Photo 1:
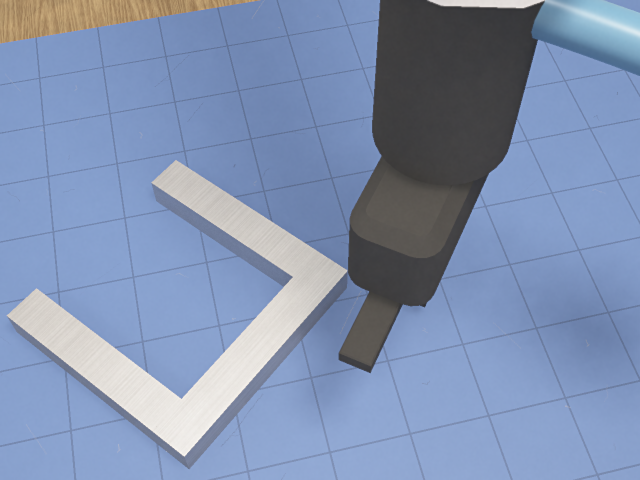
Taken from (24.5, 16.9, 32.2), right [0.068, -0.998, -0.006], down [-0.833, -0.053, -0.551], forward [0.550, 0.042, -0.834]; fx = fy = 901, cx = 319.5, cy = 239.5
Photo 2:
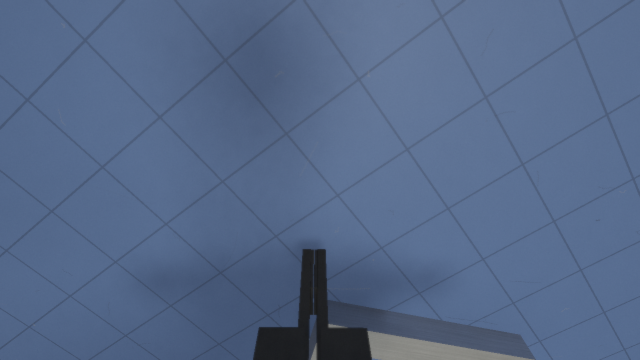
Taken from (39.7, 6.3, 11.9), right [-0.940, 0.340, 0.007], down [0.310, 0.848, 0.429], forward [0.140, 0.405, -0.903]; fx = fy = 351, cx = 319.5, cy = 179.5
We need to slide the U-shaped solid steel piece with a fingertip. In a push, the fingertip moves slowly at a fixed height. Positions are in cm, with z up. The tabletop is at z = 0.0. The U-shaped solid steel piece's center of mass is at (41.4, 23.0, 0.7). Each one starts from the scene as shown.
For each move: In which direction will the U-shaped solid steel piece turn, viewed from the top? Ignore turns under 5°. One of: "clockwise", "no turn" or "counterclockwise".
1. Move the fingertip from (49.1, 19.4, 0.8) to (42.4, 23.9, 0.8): counterclockwise
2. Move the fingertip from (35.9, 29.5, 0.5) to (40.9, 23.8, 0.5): no turn
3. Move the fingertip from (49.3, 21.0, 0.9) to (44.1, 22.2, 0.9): no turn
